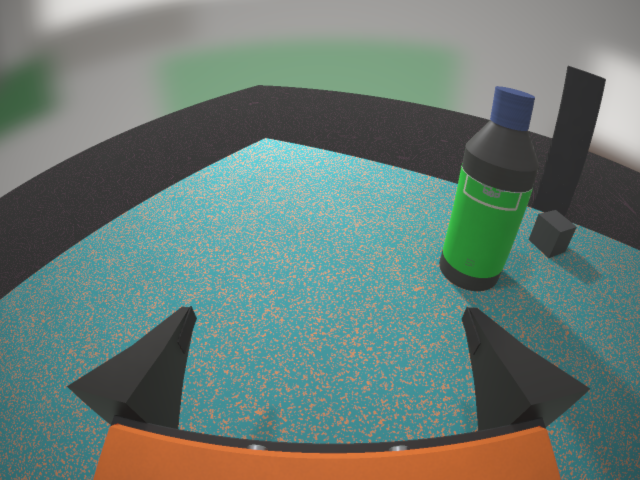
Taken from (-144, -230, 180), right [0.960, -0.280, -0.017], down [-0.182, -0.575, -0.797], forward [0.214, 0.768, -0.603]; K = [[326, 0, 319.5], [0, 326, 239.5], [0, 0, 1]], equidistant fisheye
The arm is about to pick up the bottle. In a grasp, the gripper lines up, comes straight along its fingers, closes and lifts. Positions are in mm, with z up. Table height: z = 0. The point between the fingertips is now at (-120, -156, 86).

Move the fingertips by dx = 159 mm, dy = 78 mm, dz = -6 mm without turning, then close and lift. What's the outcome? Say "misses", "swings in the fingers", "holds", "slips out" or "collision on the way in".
holds

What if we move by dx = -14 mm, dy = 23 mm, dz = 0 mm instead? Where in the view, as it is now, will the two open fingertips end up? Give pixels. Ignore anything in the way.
(165, 279) and (407, 282)
